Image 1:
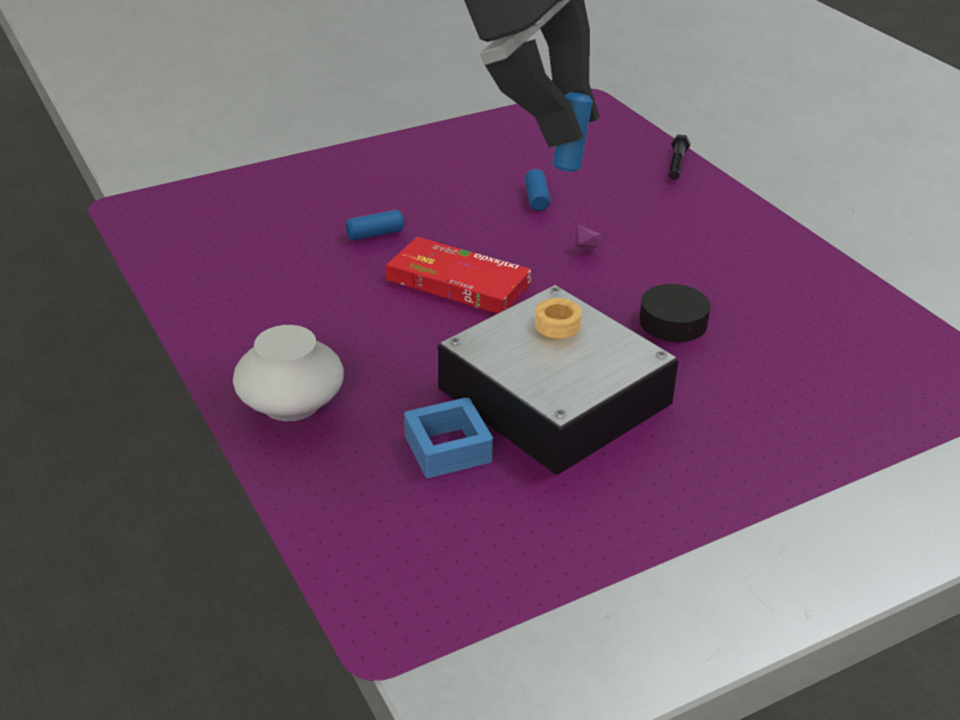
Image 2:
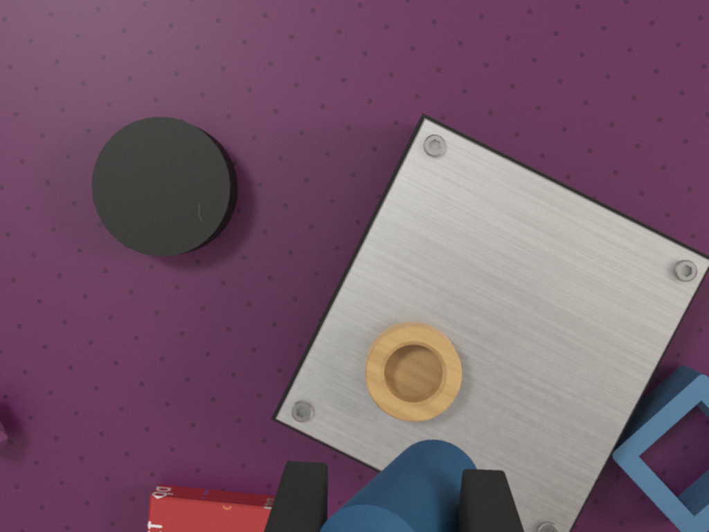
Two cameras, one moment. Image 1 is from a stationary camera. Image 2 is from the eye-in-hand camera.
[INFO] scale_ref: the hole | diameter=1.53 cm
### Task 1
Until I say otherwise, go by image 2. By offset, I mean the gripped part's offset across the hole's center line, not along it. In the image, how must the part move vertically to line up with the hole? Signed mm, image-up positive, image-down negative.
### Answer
+1 mm
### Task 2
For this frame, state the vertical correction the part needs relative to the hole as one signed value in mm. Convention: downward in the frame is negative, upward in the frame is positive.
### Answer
+1 mm
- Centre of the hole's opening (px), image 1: (558, 310)
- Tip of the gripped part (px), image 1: (565, 169)
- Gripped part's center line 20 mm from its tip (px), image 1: (572, 129)
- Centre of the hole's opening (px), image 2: (413, 374)
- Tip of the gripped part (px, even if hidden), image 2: (438, 481)
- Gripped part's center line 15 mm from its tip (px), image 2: (414, 511)
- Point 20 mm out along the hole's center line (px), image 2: (417, 390)
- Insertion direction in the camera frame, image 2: [0.02, -0.06, 1.00]
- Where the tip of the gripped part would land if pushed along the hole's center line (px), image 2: (413, 377)
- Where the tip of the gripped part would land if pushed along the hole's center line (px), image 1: (557, 310)
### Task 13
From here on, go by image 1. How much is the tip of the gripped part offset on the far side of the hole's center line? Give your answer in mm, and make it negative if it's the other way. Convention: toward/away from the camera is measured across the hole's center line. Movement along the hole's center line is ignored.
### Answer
0
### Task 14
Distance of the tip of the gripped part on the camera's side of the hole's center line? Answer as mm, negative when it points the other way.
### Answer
0
